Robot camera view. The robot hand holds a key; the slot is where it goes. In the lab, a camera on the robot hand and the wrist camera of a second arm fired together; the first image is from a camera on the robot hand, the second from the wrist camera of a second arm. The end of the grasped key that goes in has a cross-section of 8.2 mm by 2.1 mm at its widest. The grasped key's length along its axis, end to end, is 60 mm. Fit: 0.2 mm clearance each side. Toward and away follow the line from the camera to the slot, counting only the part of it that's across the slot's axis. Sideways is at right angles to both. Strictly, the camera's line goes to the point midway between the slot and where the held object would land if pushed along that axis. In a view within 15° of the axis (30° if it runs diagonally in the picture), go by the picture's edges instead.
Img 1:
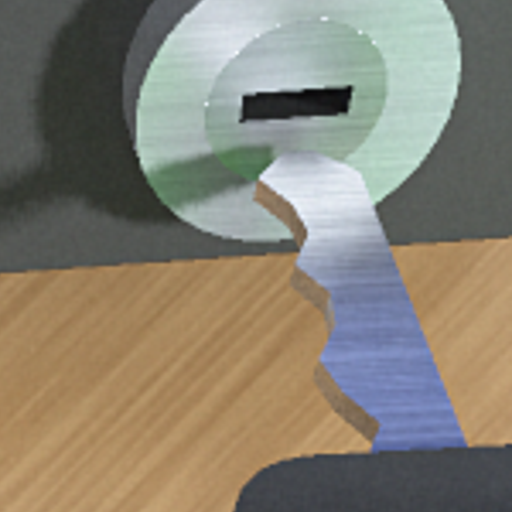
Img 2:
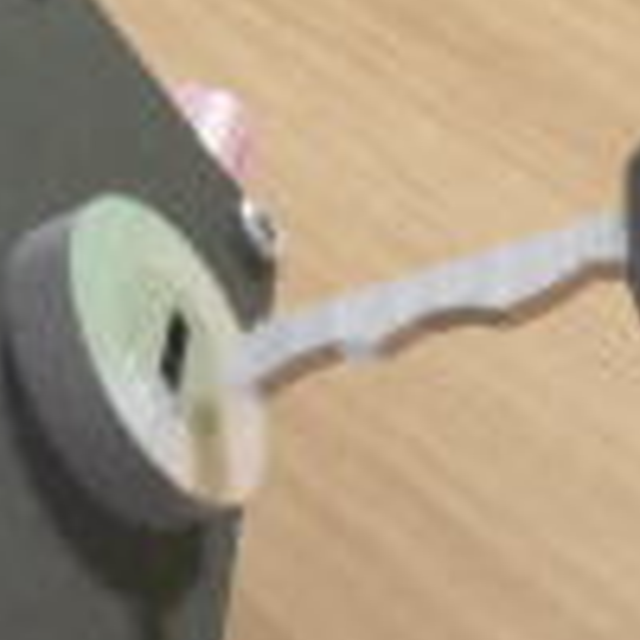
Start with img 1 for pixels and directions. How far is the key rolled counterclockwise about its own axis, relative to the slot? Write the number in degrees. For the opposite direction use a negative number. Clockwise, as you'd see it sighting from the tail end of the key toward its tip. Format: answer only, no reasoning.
-2
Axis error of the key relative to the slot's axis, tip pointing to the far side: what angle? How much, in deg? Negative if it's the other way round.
-8
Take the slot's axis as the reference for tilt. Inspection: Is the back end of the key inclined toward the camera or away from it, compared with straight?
The back end is inclined 8° away from the camera.
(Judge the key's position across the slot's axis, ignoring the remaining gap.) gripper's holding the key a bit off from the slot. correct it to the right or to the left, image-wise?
to the right
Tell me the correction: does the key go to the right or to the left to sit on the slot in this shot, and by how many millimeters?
To the right, 1.8 millimeters
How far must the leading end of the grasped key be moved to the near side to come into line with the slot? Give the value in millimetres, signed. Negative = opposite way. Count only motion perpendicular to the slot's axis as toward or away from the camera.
3.5
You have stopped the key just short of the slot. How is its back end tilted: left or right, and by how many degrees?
Left, 3°
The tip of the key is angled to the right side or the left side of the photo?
It is angled to the right side.
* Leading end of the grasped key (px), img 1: [296, 161]
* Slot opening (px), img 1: [295, 103]
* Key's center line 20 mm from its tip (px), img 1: [359, 336]
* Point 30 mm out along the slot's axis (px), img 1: [401, 322]
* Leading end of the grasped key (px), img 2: [226, 373]
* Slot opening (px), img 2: [174, 350]
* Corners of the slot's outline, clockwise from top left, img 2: [172, 304], [190, 326], [176, 397], [157, 374]
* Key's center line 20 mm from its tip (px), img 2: [469, 299]
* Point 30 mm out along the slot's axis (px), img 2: [519, 191]
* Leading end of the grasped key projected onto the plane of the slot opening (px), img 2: [203, 384]
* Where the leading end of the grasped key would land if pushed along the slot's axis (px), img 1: [289, 147]
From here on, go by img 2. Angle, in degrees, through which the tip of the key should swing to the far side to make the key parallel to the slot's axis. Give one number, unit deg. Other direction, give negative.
5
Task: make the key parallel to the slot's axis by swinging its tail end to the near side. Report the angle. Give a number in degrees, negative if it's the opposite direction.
5
